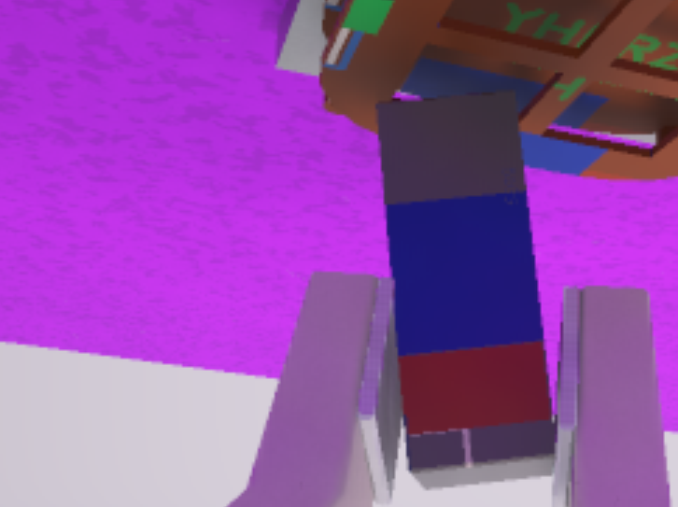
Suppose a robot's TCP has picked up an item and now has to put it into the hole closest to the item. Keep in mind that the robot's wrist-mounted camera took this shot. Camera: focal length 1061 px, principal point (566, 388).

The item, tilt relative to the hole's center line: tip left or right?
left
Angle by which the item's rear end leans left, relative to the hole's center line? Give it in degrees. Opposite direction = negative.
-7
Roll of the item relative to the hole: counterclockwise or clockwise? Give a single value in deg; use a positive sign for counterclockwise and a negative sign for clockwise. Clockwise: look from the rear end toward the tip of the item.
+22
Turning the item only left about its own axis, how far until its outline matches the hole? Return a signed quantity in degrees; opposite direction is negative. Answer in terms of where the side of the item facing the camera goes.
-22
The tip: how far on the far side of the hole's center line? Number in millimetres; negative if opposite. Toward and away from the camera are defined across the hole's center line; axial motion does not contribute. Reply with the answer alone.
+1.0
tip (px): (450, 126)
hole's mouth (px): (473, 90)
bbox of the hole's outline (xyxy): [387, 43, 564, 130]
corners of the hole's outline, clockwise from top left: (426, 43), (564, 73), (512, 130), (387, 106)
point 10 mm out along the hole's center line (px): (471, 159)
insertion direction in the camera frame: [0.00, -0.98, 0.20]
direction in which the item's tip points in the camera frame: [-0.12, -0.97, 0.20]
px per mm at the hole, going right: 7.4
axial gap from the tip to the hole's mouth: 4.9 mm
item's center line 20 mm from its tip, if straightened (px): (446, 267)
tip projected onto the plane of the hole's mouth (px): (451, 92)
